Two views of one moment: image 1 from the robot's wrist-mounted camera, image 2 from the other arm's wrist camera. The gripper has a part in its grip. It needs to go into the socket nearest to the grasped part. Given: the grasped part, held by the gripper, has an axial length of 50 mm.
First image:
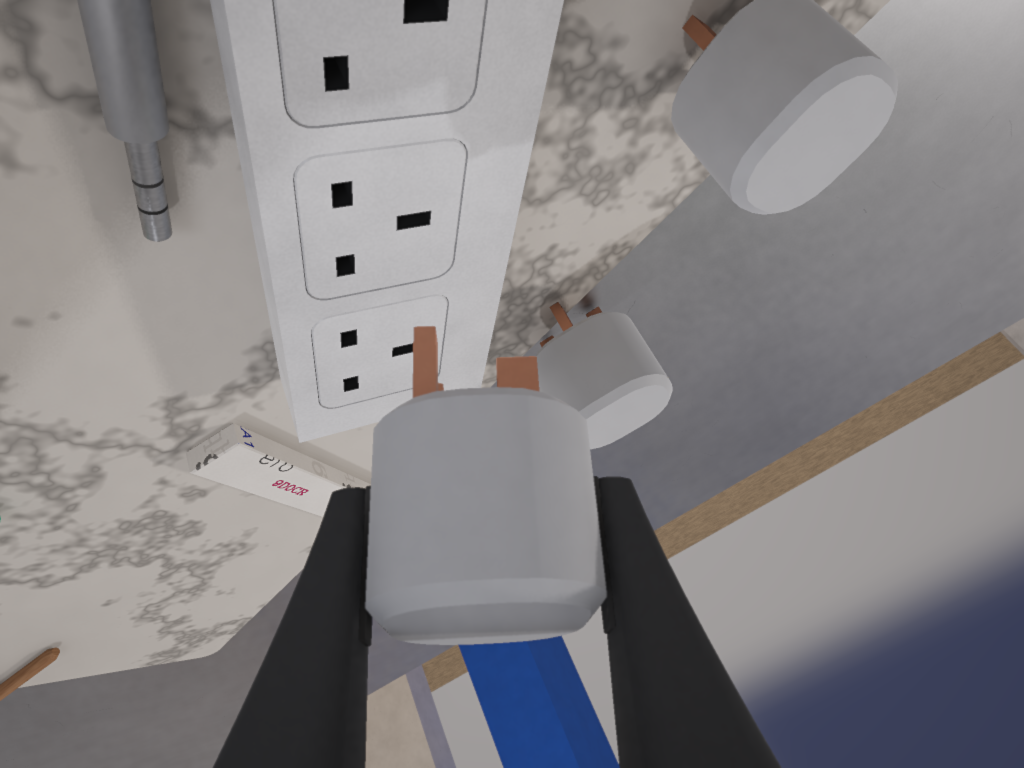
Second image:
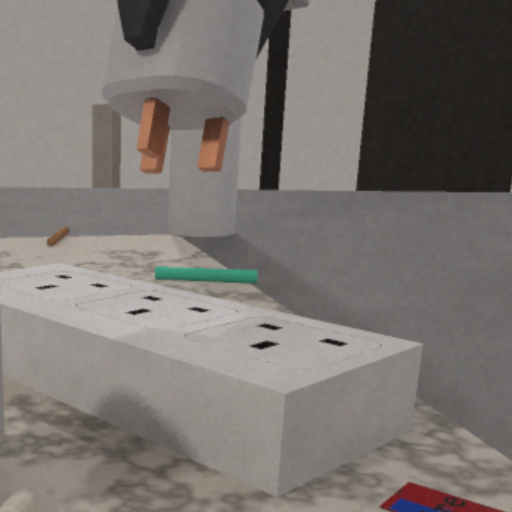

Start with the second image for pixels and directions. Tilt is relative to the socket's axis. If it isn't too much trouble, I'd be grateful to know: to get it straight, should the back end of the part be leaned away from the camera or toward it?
Toward

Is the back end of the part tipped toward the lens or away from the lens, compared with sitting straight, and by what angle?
Away from the lens, 18°

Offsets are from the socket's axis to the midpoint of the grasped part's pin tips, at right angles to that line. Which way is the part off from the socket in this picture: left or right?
right

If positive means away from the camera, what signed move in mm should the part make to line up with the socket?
+7.4 mm

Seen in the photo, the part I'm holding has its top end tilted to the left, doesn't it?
No
